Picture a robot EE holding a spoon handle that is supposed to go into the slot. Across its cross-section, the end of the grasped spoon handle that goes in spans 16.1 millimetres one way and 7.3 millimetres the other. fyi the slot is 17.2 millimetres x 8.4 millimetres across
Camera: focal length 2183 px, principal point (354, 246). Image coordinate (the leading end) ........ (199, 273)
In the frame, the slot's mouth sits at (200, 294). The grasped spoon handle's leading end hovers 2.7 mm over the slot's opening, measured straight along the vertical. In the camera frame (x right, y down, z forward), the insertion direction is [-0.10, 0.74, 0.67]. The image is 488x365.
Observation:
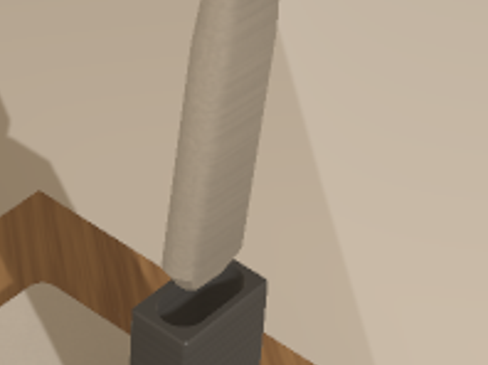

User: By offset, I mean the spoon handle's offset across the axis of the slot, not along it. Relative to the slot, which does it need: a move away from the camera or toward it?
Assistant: toward
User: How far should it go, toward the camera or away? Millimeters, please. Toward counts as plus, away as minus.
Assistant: +2 mm
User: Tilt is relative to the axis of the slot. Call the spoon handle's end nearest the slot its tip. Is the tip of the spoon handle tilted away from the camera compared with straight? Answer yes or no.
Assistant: no
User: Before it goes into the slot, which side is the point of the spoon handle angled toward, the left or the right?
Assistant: It's angled toward the left.
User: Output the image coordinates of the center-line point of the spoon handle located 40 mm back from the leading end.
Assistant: (230, 62)
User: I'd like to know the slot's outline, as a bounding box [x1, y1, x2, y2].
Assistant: [156, 262, 244, 326]
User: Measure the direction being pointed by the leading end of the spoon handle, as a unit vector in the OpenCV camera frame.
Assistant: [-0.16, 0.79, 0.60]
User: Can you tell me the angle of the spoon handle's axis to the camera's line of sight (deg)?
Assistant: 52°
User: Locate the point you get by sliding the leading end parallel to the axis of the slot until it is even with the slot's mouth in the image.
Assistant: (198, 286)
